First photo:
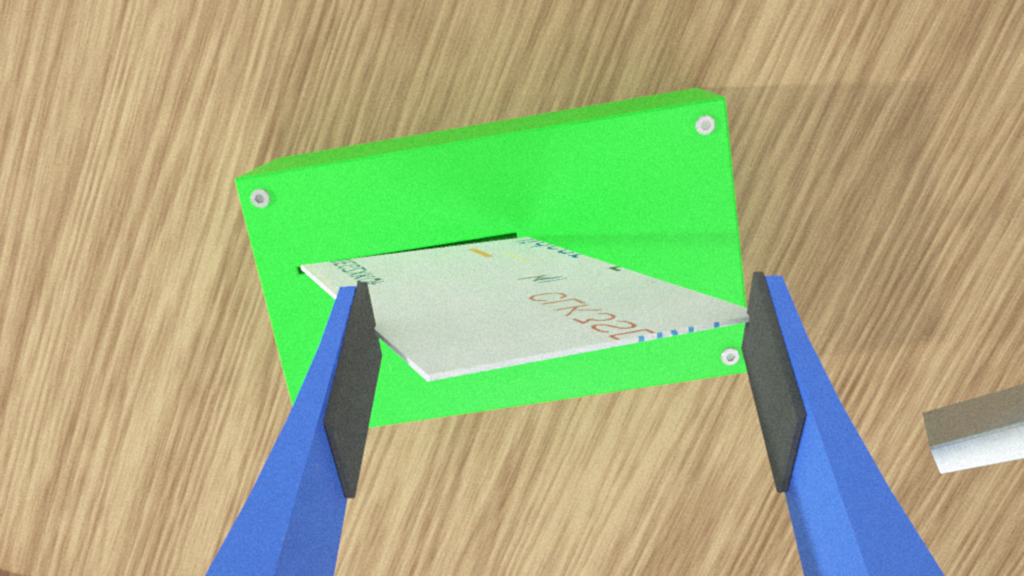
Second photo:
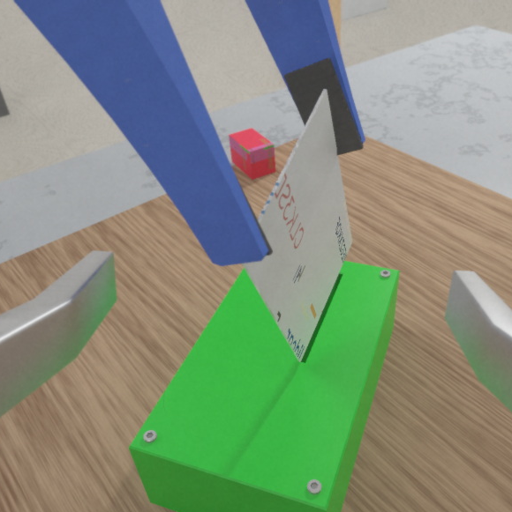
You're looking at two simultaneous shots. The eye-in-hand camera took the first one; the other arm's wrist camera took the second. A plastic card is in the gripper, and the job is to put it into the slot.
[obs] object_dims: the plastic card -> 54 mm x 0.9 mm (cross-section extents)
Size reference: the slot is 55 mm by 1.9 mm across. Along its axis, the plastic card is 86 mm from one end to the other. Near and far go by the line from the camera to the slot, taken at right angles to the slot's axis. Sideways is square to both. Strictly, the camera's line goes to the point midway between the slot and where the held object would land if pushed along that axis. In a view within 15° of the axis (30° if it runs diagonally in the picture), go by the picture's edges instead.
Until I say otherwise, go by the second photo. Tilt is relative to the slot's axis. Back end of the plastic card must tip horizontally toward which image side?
Right

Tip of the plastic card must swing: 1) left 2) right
1

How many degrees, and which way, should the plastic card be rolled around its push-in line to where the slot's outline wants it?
7° counterclockwise.

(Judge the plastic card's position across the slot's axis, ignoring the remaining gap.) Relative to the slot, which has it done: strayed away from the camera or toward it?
toward

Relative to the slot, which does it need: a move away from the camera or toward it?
away

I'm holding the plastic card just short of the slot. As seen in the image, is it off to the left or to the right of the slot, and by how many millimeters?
To the right, 1 mm

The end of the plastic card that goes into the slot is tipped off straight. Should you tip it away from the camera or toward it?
toward

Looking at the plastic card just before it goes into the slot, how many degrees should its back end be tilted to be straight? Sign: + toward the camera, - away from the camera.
-25°
